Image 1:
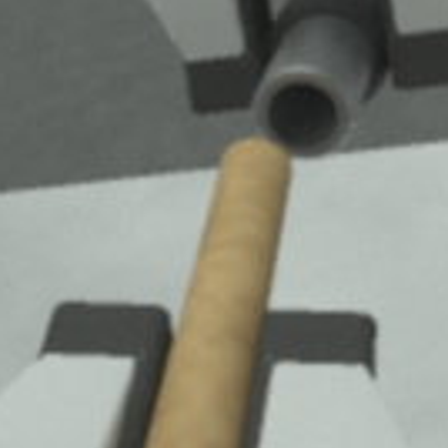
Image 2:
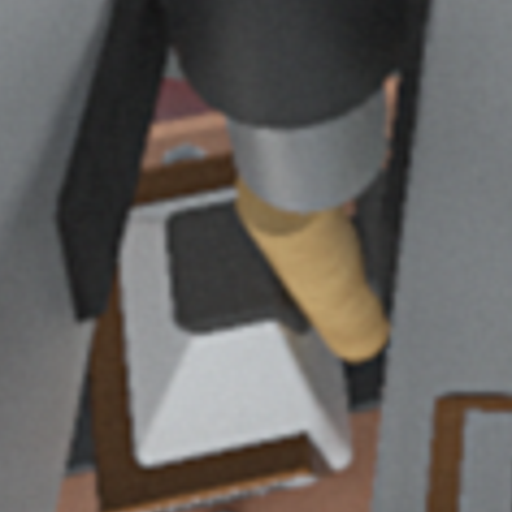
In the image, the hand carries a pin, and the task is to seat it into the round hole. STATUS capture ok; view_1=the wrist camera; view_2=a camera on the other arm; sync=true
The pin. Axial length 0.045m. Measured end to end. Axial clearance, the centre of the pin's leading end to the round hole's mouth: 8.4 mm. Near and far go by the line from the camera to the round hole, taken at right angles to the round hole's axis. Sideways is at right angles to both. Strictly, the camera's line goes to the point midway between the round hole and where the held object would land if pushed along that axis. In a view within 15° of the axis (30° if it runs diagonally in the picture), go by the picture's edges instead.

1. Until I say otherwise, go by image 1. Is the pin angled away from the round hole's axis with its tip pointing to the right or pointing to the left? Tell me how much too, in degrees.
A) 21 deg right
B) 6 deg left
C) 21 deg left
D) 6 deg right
B
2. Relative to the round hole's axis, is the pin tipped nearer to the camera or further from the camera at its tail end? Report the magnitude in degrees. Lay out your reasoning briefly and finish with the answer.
If it were straight, the pin would be seen about 27° from end-on
It's seen about 34° from end-on
Its tail end leans 34 - 27 = 7° further from the camera, so its tip points nearer to the camera
Answer: further, 7 deg
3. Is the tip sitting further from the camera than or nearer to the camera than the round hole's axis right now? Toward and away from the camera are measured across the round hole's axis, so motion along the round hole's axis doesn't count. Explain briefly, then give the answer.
Image 1: tip at [256, 169], round hole at [302, 115]
Image 2: tip at [282, 189], round hole at [312, 141]
Let g be the gap along the axis, d the offset away from image 1's camera, and s the offset to the right in image 1
s ≈ -1.6 mm
In image 1 it looks 5.1 mm out along the axis: 0.41 g + 0.91 d + 0.02 s = 5.1
In image 2 it looks 2.3 mm out along the axis: 0.41 g - 0.87 d - 0.28 s = 2.3
Solving: g = 8.4 mm, d = 1.8 mm
Answer: further
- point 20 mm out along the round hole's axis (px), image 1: [255, 228]
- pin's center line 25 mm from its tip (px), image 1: [206, 398]
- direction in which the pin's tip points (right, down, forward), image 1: [-0.01, -0.53, 0.85]
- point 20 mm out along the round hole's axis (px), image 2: [332, 271]
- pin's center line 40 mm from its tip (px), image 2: [351, 313]
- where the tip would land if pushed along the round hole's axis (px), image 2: [270, 129]
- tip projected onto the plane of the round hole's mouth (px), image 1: [276, 126]
